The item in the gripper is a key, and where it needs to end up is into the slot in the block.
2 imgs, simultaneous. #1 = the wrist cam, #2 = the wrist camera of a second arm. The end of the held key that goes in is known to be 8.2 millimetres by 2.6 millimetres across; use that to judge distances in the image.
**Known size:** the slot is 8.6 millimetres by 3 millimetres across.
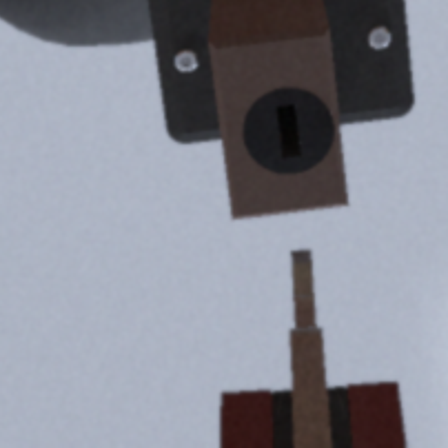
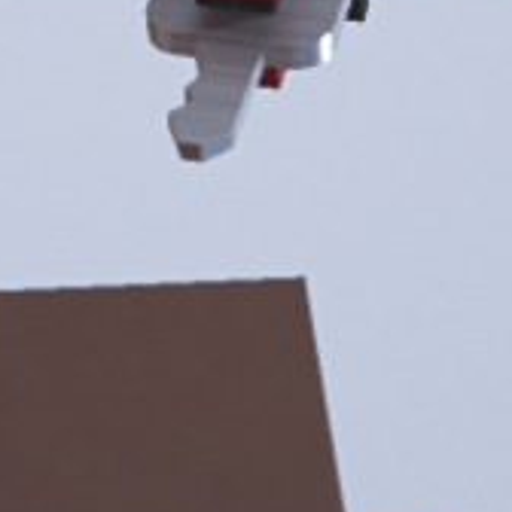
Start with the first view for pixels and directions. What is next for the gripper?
Swing the key's tail end 19° toward the viewer, pivoting on its tip. Roll it 3° anticlockwise, as seen from its tail end. Move the key 5.2 mm toward the viewer. Then guide it straight in.
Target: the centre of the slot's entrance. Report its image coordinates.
[288, 131]
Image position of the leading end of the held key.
[301, 256]
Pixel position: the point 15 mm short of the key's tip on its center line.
[307, 354]
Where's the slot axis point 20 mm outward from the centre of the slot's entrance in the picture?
[294, 189]
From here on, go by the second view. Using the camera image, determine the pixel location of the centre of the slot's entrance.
[153, 357]
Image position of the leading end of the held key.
[190, 152]
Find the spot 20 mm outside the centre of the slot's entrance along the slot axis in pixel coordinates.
[145, 210]
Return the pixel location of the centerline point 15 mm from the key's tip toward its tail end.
[223, 67]
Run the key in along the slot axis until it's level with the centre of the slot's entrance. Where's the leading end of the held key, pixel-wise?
[208, 353]
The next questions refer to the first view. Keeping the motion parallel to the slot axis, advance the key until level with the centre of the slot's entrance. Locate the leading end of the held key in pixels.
[291, 162]
